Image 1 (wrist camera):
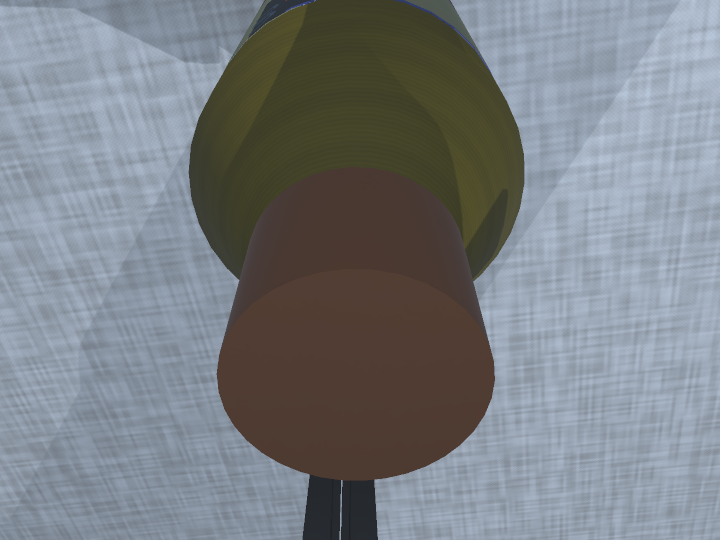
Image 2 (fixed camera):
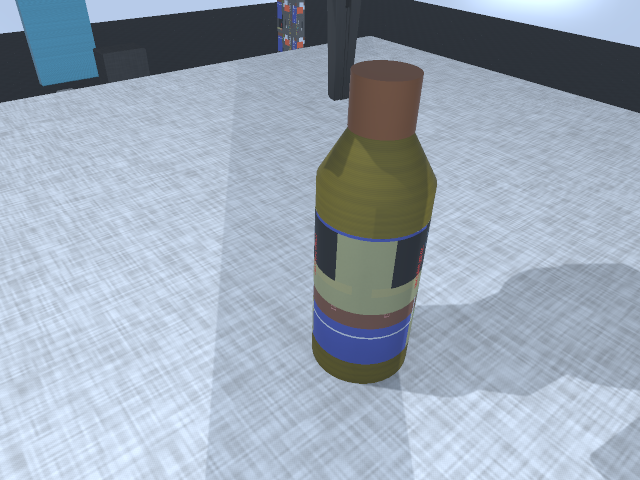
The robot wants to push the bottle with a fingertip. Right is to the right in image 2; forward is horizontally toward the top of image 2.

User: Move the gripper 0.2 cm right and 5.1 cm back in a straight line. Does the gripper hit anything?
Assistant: Yes
